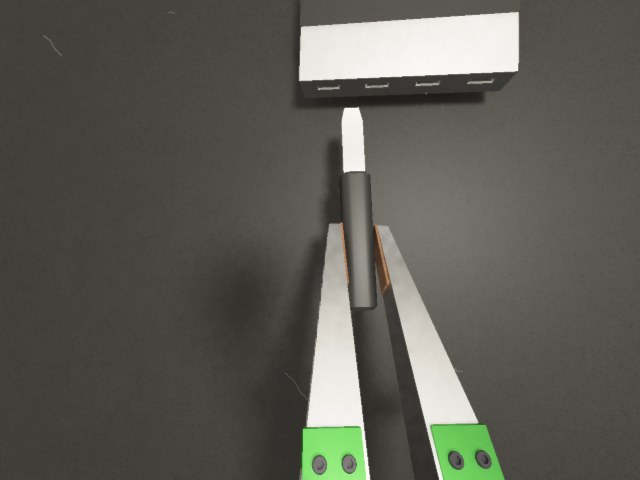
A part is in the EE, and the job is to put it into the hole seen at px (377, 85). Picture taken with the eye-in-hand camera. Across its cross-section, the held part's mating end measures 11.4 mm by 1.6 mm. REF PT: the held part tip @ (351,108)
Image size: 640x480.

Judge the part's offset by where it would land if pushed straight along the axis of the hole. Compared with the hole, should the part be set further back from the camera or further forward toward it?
Further back
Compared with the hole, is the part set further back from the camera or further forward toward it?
Further forward
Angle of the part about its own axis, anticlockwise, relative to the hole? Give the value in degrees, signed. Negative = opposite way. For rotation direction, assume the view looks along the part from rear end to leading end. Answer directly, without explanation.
-5
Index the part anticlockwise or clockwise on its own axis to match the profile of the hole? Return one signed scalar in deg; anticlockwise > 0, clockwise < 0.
5
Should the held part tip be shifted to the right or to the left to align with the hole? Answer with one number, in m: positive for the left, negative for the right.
-0.0146
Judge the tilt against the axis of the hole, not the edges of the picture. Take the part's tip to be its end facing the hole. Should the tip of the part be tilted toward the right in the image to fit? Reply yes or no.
yes
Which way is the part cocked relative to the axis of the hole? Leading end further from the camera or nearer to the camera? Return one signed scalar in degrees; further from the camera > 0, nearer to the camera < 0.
5
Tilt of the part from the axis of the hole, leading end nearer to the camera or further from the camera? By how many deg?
5° further
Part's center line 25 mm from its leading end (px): (353,150)
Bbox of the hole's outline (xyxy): [366, 83, 387, 87]
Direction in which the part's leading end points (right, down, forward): [-0.03, -0.99, 0.13]
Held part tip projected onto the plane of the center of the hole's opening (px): (352,69)
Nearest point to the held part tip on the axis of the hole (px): (376,121)
